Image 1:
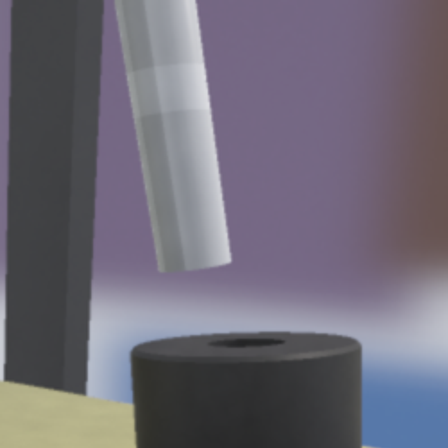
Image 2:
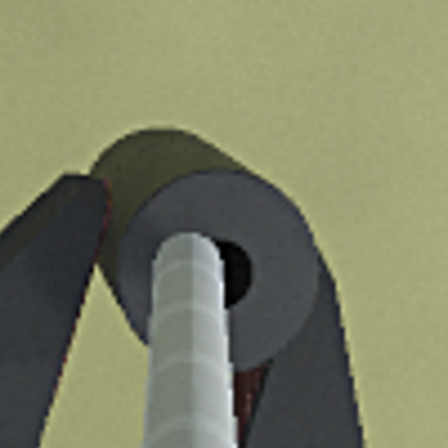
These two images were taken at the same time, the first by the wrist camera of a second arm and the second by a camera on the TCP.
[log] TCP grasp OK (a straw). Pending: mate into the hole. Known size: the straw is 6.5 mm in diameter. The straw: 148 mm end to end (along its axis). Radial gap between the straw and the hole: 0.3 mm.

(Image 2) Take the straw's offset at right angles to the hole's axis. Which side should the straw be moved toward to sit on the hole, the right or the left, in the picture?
right
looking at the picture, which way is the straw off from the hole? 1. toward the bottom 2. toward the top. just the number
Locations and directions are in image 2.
2
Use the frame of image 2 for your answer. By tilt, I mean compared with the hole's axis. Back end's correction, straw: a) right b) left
a
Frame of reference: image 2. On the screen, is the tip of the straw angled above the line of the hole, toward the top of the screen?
Yes
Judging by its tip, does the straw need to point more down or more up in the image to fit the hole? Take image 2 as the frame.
down
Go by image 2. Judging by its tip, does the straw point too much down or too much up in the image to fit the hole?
up
